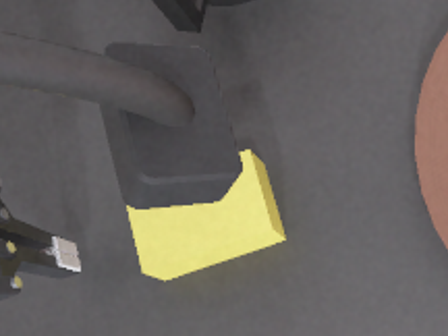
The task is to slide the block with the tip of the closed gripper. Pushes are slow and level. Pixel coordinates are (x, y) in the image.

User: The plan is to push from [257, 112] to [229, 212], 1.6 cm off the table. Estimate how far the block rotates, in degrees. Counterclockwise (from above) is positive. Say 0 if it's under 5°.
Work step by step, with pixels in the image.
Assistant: In the image, it goes mostly down.
The center of mass is at [206, 215]. Projected to the push's height, it's at [202, 213].
The push's line passes right of the center of mass.
Pushing down, right of the center of mass, turns it clockwise.
Answer: -41
